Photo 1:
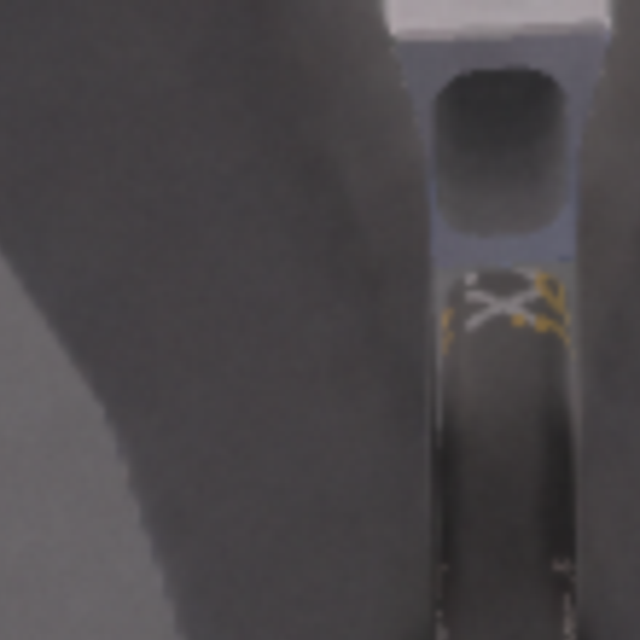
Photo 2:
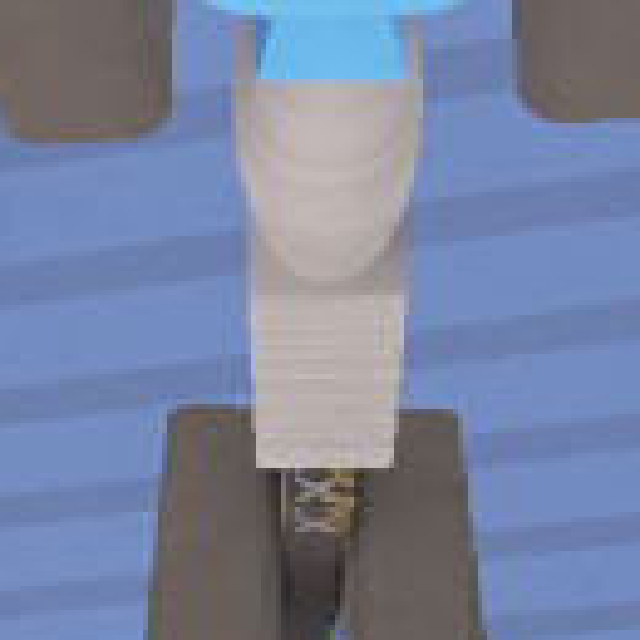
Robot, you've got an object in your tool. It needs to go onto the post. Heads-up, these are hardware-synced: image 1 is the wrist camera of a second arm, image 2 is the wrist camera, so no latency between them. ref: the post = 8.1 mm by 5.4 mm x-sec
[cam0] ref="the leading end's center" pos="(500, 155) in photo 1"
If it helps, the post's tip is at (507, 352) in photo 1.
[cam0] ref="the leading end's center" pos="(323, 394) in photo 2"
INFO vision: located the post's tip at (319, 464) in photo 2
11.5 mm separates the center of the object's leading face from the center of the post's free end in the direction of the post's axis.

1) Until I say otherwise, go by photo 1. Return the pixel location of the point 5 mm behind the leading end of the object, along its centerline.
(495, 78)

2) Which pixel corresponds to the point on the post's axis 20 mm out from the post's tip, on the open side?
(508, 65)

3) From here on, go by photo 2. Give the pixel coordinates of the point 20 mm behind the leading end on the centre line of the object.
(326, 235)

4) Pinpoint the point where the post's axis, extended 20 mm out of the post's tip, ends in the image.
(334, 308)

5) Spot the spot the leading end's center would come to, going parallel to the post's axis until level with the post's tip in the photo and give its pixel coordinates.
(315, 478)

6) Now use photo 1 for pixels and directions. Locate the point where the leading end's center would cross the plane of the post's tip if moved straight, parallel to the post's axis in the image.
(500, 327)

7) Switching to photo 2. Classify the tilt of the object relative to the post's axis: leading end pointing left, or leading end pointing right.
Right

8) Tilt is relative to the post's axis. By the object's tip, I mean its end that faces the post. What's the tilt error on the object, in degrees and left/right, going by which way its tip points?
2° right

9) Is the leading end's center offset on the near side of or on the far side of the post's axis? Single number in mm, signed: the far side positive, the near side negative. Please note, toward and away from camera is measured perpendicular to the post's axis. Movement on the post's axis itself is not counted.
-1.3

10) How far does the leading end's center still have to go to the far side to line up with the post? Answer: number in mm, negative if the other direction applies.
1.3

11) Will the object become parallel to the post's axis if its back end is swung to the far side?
Yes

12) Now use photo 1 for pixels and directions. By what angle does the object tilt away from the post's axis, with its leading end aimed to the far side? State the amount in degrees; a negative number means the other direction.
5

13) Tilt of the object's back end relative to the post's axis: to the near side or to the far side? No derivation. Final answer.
Near side
